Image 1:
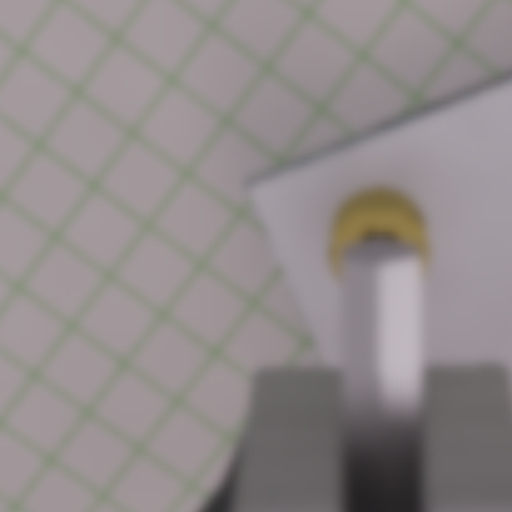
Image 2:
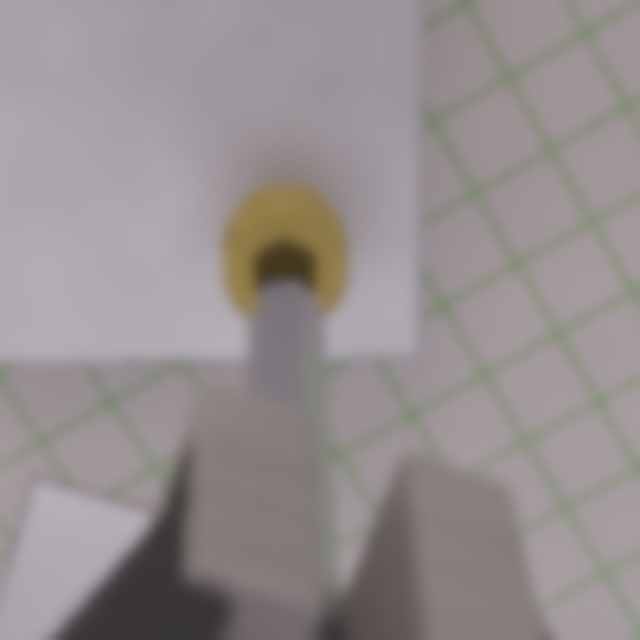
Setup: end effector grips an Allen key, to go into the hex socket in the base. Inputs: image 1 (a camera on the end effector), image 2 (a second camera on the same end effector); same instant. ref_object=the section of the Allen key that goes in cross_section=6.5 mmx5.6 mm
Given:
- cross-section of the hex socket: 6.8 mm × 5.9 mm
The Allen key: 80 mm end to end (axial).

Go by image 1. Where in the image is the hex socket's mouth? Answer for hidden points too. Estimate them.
(379, 255)
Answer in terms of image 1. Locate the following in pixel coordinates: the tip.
(379, 286)
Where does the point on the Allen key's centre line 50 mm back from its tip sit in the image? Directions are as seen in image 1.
(383, 461)
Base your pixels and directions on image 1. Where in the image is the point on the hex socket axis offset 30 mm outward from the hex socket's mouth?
(380, 340)
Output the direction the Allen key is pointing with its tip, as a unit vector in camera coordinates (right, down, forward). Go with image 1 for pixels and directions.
[0.00, -0.35, 0.94]
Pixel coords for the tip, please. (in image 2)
(285, 313)
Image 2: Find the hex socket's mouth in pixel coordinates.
(285, 272)
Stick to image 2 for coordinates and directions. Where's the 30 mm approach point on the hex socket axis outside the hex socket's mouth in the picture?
(287, 384)
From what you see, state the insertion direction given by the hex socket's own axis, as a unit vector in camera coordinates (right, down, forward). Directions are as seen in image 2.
[0.00, -0.35, 0.94]
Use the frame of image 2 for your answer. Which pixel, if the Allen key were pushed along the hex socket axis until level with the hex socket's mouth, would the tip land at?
(284, 272)
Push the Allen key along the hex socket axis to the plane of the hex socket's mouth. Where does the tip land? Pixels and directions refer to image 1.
(379, 255)
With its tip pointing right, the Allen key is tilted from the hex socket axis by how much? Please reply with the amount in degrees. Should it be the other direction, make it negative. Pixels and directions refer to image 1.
0
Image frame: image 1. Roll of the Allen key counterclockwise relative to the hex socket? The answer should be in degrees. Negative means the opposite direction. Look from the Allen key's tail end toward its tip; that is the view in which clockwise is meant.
-21
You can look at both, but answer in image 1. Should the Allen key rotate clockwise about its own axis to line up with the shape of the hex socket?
no
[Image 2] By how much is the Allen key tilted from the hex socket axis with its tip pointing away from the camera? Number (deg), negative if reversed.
0
